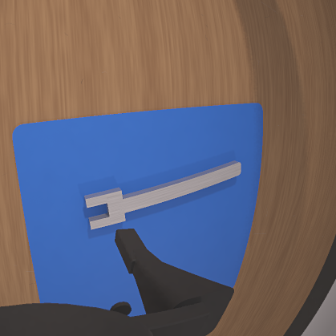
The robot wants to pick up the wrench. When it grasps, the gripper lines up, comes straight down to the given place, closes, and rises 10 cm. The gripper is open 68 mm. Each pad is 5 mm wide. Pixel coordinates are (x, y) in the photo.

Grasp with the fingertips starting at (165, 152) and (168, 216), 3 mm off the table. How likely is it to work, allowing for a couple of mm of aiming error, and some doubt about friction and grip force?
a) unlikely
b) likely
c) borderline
b
